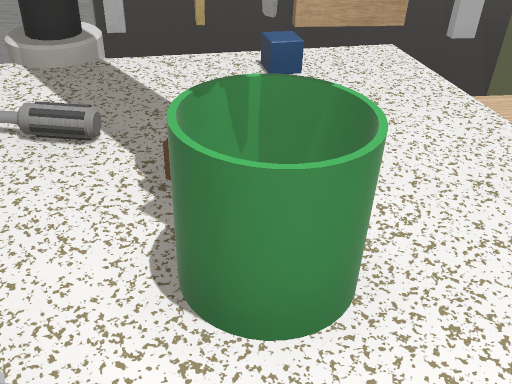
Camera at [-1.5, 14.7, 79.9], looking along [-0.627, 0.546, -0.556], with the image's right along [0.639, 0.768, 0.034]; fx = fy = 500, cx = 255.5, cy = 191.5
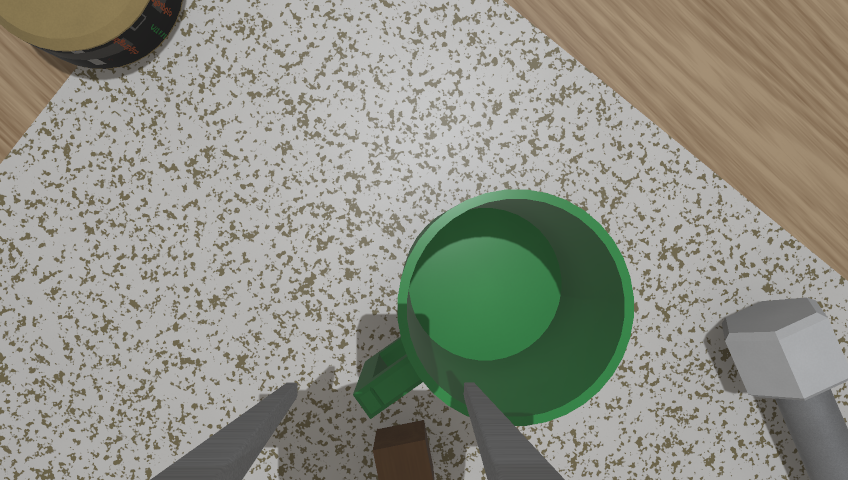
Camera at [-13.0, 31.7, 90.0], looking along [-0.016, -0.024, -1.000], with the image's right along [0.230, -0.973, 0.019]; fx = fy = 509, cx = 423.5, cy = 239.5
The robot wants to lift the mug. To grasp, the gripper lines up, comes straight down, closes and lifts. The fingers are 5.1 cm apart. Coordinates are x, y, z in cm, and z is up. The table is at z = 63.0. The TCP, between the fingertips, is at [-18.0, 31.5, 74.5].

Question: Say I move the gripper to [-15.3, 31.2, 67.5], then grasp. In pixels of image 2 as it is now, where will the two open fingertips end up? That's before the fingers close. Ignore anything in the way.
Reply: [354, 283] and [469, 283]

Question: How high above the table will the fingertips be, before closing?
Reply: 4.5 cm

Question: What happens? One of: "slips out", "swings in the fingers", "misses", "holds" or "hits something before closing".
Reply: holds

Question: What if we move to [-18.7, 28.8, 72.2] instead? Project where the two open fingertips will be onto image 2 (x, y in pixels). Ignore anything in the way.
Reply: [383, 406] and [527, 405]

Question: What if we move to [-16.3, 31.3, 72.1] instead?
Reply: [329, 323] and [473, 323]

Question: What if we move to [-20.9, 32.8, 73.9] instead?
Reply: [243, 462] and [403, 462]

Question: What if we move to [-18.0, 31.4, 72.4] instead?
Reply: [314, 371] and [461, 371]
